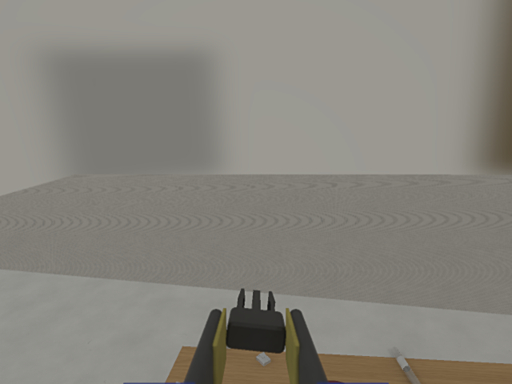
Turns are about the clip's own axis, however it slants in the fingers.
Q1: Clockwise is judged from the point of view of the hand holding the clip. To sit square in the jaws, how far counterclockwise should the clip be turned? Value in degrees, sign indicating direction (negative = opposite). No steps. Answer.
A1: 6
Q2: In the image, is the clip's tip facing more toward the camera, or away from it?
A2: away
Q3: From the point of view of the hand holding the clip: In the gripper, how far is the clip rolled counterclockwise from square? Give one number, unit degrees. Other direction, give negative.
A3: -6
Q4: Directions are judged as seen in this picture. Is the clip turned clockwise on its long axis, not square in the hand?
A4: yes
